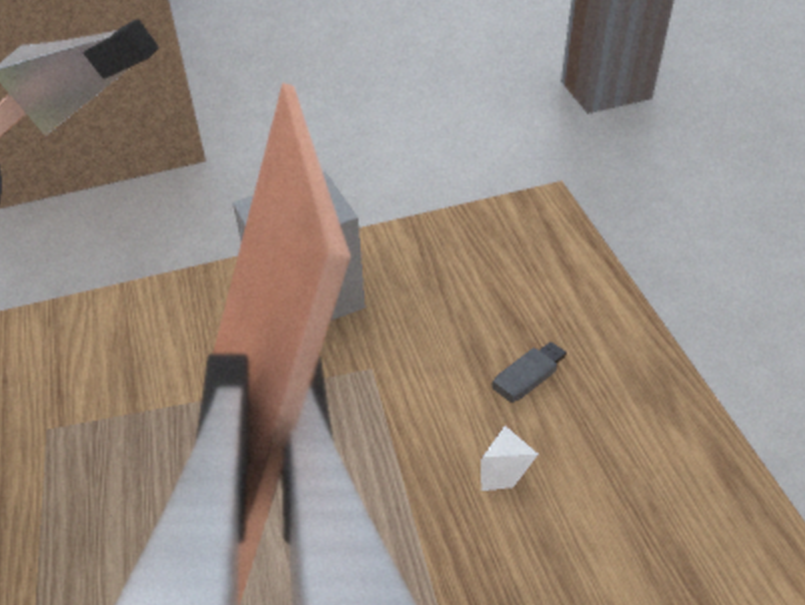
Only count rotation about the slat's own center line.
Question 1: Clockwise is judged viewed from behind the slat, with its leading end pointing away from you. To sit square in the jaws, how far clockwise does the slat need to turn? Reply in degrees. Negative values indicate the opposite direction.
-14.1
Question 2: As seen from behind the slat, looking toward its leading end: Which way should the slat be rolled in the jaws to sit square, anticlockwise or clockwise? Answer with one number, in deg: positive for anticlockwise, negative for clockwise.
14.1
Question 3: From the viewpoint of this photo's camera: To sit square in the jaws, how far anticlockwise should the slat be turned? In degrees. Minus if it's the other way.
14.1
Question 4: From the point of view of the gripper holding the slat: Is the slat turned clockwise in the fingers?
Yes
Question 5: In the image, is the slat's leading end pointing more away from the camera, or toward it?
Away
